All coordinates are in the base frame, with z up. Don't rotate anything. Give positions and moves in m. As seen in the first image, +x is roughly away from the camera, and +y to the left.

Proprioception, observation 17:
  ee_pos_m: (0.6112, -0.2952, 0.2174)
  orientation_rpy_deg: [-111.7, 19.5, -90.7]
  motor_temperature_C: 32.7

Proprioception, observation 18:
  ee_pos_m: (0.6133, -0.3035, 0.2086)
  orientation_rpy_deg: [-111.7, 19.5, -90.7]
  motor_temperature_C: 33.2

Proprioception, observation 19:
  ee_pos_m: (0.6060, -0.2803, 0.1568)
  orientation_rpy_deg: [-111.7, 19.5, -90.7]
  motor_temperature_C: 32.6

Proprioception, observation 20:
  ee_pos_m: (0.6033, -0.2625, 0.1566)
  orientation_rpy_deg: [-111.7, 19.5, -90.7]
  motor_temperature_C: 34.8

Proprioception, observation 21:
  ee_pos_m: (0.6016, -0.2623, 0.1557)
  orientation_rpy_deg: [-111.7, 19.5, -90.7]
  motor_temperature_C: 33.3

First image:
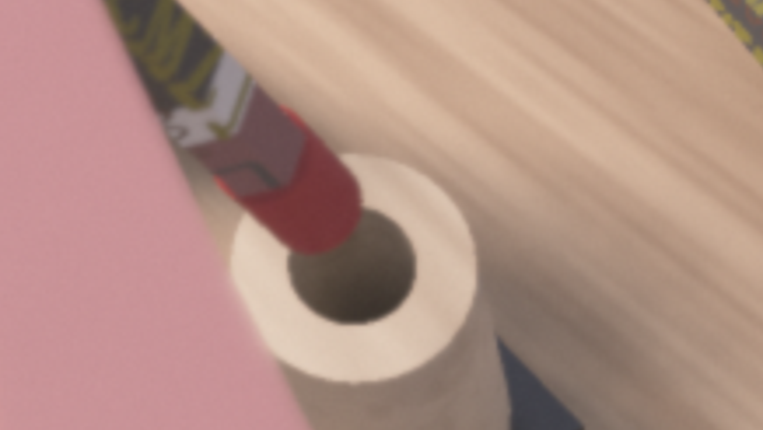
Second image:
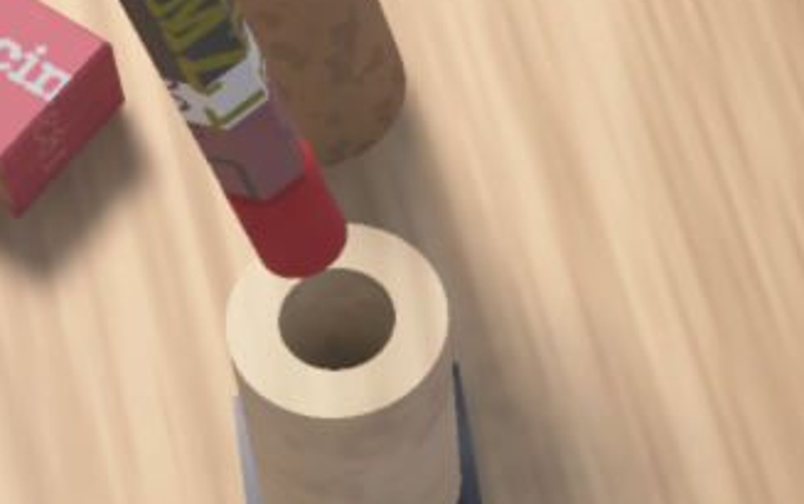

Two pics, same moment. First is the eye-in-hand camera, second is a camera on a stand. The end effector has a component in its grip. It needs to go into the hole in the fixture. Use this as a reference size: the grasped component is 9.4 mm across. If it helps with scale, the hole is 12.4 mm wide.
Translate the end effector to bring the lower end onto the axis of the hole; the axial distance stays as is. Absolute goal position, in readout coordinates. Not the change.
(0.6038, -0.2634, 0.1557)
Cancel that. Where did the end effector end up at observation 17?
(0.6112, -0.2952, 0.2174)
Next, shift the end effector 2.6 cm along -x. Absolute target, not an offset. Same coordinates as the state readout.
(0.5756, -0.2623, 0.1557)
